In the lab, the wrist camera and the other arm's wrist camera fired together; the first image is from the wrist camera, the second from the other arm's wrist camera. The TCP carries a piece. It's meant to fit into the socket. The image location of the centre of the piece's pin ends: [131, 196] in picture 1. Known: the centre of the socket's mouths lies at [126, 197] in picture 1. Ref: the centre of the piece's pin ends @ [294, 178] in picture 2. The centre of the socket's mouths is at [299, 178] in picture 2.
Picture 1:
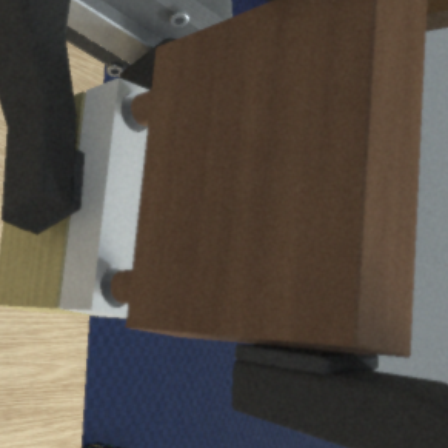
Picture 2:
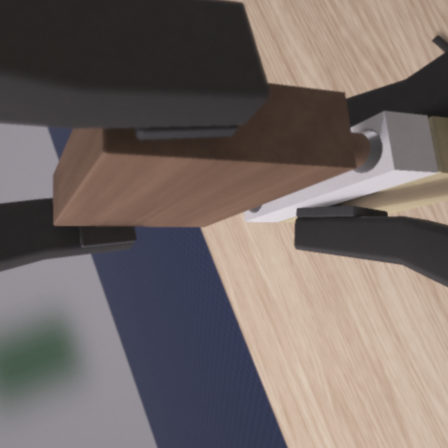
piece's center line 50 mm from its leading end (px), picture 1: [363, 161]
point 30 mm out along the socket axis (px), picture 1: [243, 179]
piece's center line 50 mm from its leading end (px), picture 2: [92, 168]
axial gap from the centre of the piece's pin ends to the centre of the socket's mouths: 1.5 mm
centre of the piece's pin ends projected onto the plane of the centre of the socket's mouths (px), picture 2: [299, 178]
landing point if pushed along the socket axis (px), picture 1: [126, 197]
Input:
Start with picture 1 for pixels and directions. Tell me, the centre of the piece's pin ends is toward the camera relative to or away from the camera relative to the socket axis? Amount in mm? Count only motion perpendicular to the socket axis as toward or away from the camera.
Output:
0.0 mm
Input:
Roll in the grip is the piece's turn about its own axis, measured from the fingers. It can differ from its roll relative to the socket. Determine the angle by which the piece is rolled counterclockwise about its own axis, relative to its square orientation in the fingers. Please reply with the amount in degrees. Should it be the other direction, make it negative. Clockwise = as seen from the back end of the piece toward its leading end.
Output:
-7
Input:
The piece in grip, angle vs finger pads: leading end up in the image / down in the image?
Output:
down
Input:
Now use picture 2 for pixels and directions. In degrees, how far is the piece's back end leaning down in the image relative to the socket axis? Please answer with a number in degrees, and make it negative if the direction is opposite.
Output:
0
